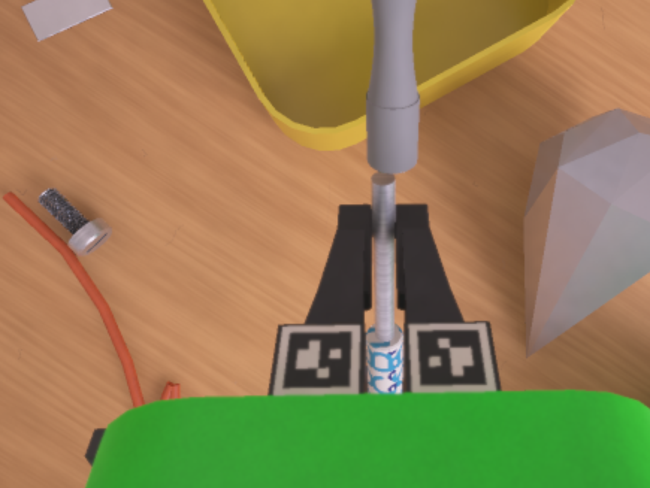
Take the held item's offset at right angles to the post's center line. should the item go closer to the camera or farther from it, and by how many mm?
closer to the camera, 1.4 mm
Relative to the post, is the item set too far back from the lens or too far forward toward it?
Too far back from the lens, 1.4 mm.
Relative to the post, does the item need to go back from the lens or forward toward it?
Forward toward the lens, 1.4 mm.
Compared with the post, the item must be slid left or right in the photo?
Left
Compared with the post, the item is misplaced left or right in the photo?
Right
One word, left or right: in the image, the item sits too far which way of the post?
right
